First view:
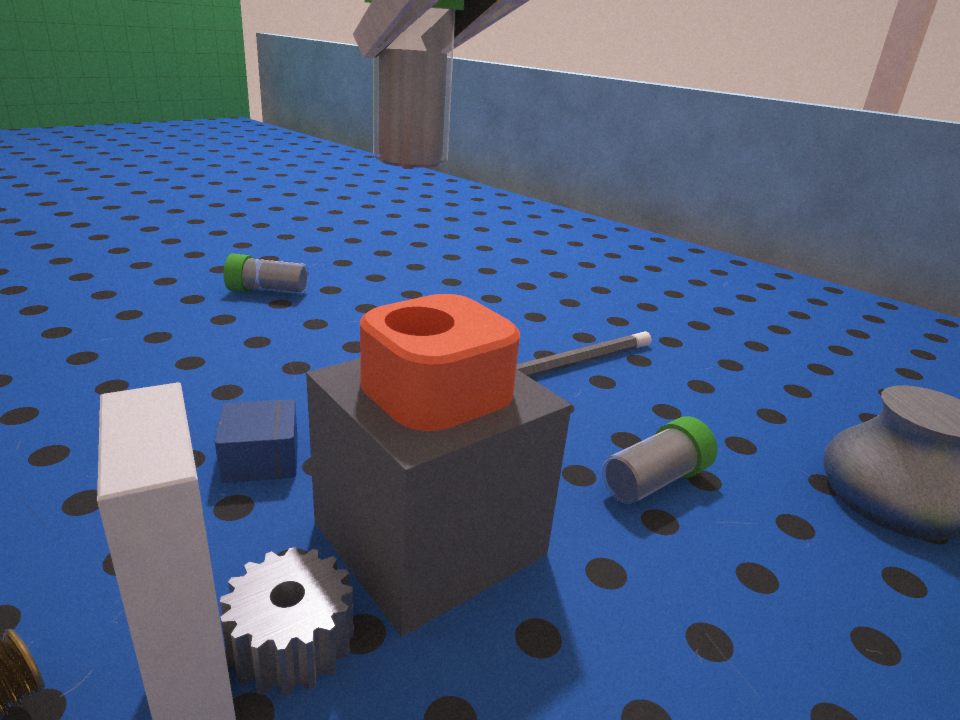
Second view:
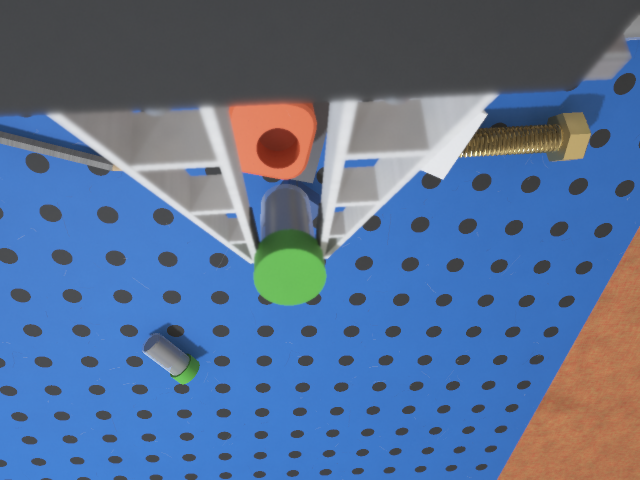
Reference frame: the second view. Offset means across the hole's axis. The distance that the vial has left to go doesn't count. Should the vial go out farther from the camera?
No

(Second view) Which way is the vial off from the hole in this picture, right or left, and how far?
Right, 1.8 mm

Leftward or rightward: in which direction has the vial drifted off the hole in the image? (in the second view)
Rightward
